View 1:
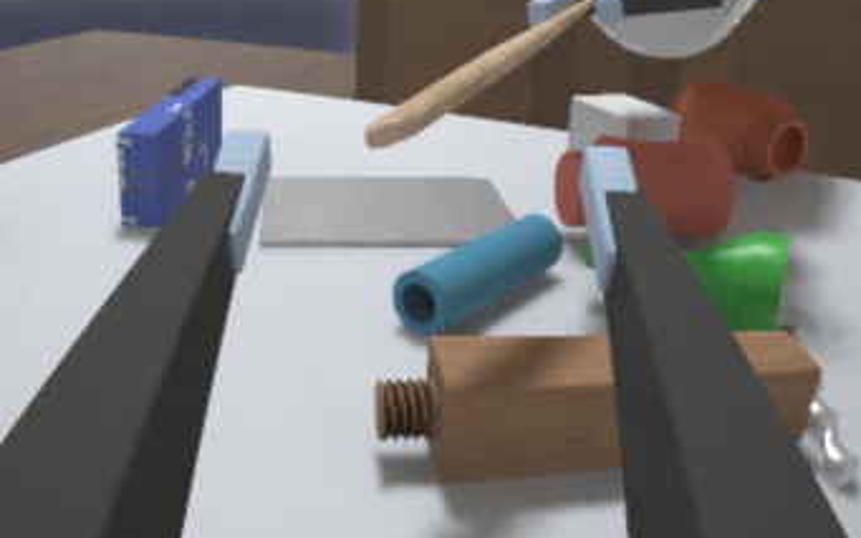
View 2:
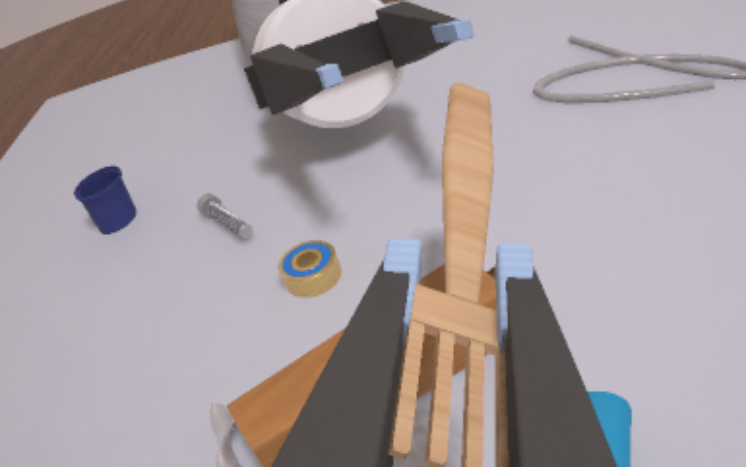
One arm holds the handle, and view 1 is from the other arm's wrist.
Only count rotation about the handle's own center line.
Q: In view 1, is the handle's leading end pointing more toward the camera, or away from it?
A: Toward

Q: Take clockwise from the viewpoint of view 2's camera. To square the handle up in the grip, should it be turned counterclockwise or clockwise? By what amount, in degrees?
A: Counterclockwise, 19°

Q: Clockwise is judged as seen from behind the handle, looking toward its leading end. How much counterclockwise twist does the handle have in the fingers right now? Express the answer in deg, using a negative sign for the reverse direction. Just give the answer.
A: -19
